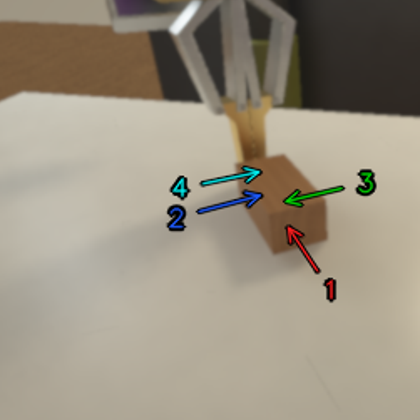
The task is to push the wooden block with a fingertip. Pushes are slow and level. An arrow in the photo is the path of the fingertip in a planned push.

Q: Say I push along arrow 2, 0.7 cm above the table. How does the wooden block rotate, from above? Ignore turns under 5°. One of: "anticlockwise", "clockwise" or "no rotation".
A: clockwise
